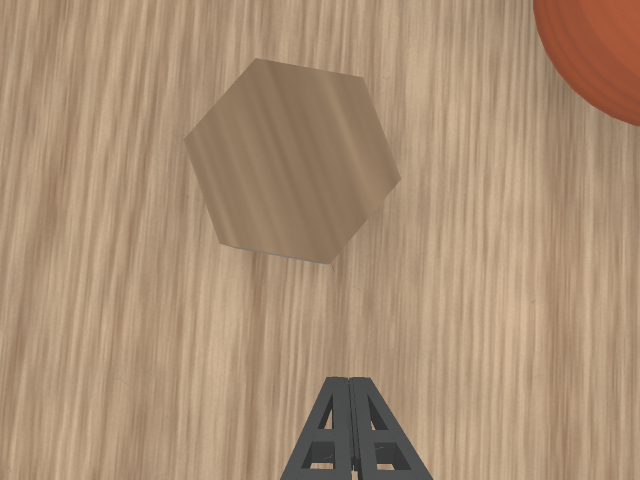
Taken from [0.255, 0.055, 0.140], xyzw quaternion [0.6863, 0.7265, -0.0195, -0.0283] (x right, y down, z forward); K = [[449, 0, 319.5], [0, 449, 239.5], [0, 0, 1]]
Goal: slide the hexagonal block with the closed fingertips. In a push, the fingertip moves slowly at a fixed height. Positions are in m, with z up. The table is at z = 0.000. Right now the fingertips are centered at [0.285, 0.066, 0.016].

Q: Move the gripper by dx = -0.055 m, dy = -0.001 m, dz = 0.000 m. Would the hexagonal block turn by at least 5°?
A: Yes

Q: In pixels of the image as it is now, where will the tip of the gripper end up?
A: [355, 184]

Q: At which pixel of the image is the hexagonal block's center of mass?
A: [294, 169]

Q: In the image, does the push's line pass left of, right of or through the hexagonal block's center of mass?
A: Right of it
